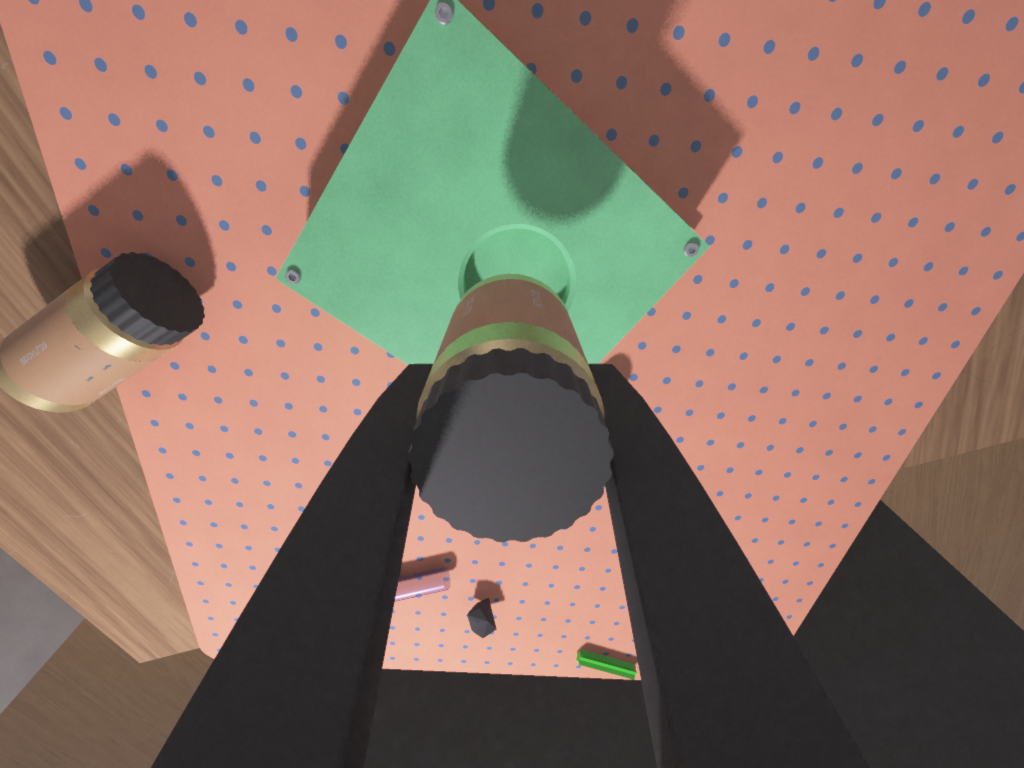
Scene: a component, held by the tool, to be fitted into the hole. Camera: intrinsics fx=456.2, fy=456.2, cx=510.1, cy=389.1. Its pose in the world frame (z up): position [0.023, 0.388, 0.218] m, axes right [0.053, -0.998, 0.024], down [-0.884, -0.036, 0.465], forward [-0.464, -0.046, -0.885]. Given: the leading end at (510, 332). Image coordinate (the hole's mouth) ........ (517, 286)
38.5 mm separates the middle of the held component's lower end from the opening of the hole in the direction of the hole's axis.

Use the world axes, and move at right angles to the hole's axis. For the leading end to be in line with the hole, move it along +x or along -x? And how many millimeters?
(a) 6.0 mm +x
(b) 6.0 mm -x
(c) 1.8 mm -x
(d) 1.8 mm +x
a
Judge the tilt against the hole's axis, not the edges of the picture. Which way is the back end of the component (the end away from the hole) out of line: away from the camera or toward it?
Toward it
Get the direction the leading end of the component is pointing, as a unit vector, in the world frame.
[-0.03, -0.03, -1.00]
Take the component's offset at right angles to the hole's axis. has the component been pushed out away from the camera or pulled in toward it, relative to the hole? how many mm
pushed out away from the camera, 5.5 mm
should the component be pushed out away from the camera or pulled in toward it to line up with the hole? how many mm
pulled in toward the camera, 5.5 mm
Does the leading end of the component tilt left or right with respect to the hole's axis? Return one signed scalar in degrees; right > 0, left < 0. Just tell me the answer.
1
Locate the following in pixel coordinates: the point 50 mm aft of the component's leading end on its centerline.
(510, 400)
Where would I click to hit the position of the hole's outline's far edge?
(522, 336)
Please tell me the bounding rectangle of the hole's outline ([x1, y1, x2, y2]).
[463, 229, 571, 336]
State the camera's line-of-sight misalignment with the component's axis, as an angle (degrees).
19°
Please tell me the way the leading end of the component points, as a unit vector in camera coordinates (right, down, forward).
[0.00, -0.44, 0.90]
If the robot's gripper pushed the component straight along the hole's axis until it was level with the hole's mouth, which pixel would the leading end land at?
(508, 299)
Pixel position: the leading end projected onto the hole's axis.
(521, 316)
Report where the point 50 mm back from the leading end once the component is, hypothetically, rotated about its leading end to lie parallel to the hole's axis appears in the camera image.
(515, 405)
